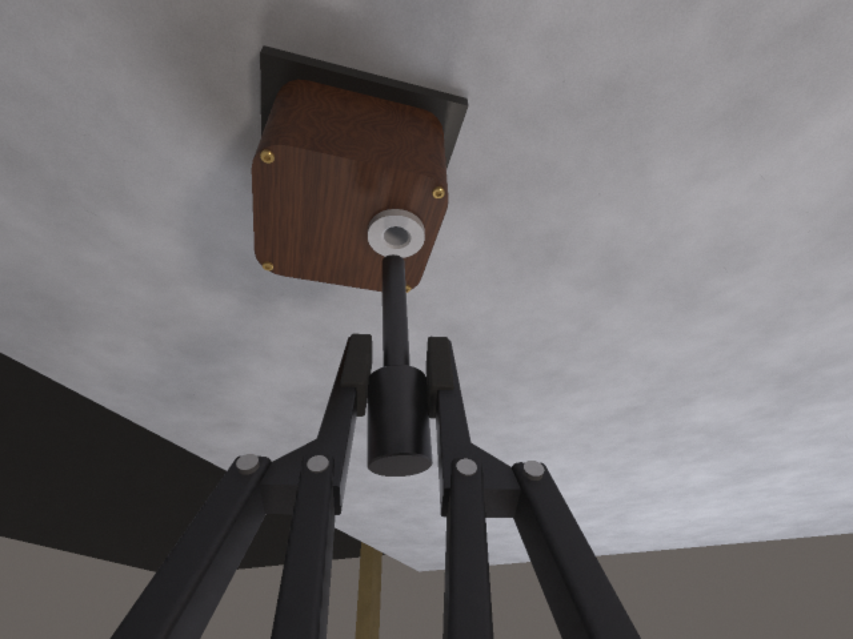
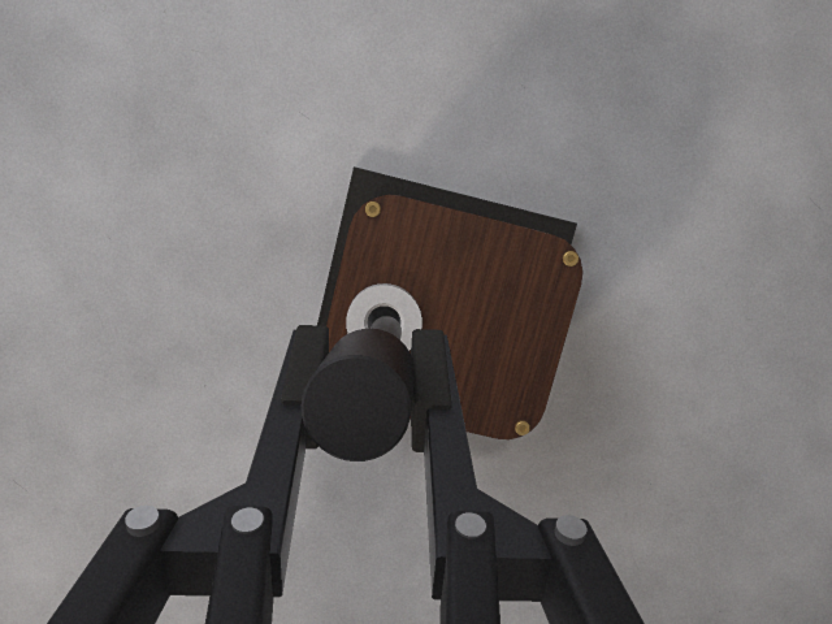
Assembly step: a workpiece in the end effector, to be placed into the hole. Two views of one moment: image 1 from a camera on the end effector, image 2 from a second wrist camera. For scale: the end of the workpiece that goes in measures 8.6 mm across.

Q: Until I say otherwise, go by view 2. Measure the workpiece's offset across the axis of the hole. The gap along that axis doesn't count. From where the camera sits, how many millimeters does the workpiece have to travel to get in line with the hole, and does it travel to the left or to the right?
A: 0.9 mm, to the left
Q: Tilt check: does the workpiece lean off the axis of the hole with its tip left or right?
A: right
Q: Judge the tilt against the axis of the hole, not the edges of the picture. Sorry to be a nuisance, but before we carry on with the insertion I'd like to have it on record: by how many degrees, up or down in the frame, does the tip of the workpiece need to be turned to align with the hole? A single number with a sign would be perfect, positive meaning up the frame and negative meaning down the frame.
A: +1.9°
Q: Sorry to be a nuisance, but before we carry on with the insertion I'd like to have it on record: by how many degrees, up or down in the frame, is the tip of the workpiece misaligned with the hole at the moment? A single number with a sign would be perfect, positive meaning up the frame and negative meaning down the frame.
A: -1.9°
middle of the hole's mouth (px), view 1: (396, 237)
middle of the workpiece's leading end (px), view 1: (393, 261)
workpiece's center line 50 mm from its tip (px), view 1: (397, 376)
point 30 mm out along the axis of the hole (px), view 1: (394, 295)
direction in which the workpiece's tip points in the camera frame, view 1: [-0.07, -0.81, 0.59]
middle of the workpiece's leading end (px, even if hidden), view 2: (386, 331)
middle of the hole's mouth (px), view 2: (384, 322)
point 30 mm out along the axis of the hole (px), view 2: (382, 344)
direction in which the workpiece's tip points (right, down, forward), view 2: [0.03, -0.13, 0.99]
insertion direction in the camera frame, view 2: [-0.02, -0.16, 0.99]
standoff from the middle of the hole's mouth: 12.8 mm
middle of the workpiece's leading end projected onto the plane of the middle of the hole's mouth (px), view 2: (387, 322)
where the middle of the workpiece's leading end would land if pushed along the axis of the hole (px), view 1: (393, 238)
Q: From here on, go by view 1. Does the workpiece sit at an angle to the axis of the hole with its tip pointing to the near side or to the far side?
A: near side
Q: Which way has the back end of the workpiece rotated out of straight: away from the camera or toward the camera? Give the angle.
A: Away from the camera, 1.7°
